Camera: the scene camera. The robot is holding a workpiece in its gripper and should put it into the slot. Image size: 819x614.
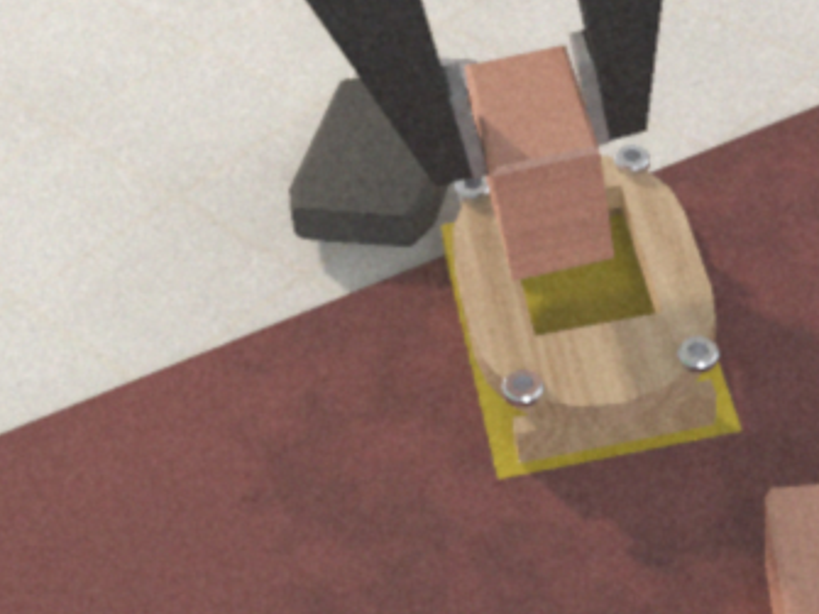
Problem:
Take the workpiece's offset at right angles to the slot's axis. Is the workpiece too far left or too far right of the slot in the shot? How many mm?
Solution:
Left, 5 mm
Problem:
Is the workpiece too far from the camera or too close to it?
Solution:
Too close to the camera, by 1 mm.
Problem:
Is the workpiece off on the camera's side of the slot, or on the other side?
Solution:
the camera's side
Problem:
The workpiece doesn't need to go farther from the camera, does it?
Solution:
Yes, it does.
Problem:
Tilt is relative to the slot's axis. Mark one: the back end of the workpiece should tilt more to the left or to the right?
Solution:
right
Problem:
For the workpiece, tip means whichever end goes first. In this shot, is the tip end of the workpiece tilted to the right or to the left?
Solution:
It's tilted to the right.
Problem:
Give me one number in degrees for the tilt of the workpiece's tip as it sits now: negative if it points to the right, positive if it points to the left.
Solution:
-4°
